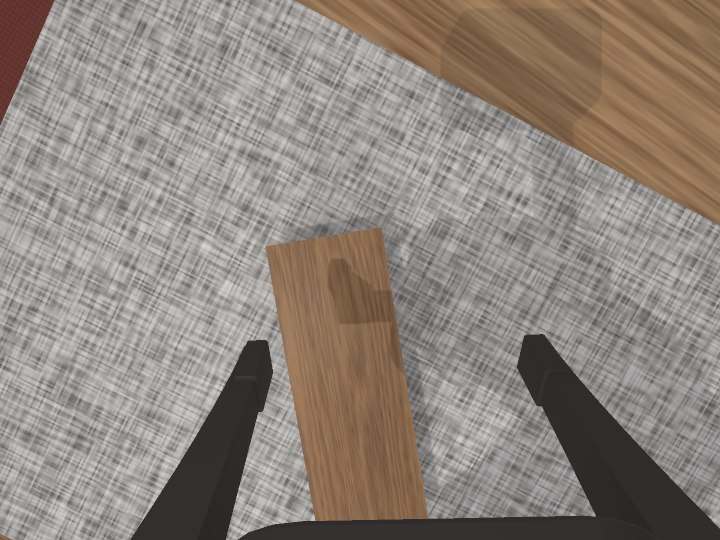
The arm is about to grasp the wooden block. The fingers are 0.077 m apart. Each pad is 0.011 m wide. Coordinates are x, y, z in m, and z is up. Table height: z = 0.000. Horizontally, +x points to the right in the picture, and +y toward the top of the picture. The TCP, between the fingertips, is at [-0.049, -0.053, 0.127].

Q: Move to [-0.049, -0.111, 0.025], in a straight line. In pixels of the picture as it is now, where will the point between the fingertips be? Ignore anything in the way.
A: [378, 402]

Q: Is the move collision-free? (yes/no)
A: no

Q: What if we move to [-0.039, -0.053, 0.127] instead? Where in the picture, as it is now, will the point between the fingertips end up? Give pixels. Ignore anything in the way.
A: [427, 354]

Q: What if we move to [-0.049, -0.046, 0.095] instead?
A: [388, 313]

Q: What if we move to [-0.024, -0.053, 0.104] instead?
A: [456, 336]

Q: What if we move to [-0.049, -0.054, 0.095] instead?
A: [387, 334]

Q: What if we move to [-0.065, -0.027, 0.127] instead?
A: [344, 270]

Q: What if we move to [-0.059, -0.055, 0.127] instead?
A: [362, 360]

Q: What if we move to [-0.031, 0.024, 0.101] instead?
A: [438, 126]
